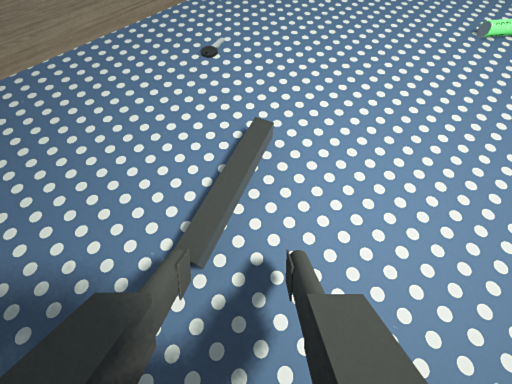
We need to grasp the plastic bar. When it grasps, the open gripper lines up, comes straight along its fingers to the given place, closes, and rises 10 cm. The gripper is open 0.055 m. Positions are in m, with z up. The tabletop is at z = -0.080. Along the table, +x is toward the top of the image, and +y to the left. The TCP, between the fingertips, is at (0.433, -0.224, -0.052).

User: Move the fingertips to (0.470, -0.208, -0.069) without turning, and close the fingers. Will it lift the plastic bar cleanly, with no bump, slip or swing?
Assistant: Yes.

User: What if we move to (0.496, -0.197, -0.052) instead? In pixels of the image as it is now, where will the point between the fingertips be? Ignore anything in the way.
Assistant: (203, 173)

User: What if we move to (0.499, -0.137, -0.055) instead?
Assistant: (122, 171)

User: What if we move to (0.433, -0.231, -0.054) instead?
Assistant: (250, 265)

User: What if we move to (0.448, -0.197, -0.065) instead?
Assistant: (199, 245)
